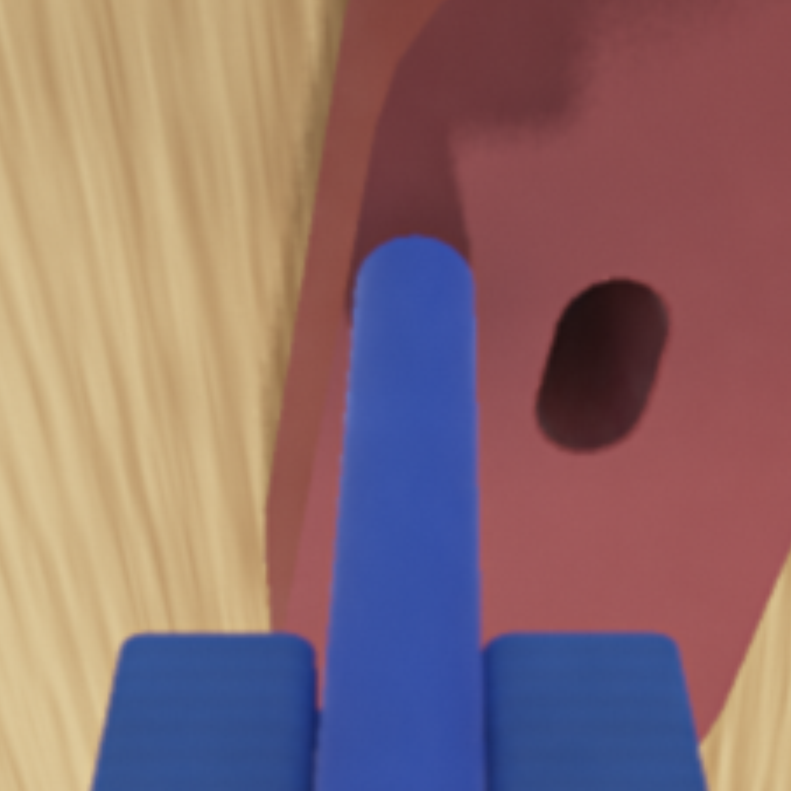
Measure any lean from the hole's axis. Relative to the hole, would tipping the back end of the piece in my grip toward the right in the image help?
Yes

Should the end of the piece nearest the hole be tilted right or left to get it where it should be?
left

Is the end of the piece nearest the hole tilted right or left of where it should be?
right

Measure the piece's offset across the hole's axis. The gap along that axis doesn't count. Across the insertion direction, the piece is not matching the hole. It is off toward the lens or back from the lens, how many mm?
Toward the lens, 8.2 mm.

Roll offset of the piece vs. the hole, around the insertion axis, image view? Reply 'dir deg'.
ccw 11.2

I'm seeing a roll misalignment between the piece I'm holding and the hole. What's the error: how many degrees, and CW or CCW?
11.2° CCW

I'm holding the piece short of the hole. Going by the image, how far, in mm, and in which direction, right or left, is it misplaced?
10.0 mm, left

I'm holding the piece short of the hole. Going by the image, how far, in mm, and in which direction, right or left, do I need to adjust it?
10.0 mm, right
